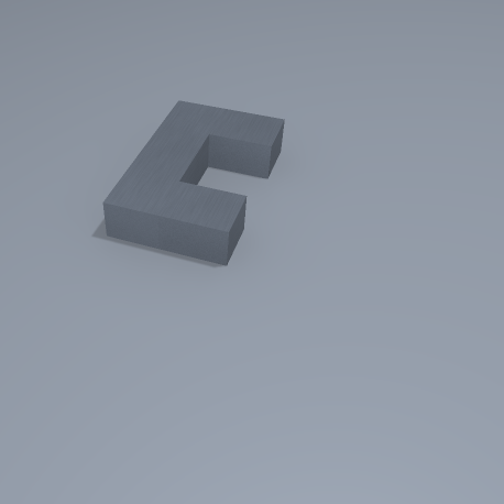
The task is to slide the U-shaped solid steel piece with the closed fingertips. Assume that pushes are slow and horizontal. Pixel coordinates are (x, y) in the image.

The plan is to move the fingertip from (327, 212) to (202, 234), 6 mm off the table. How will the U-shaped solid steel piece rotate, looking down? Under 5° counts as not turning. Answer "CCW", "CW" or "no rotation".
CW
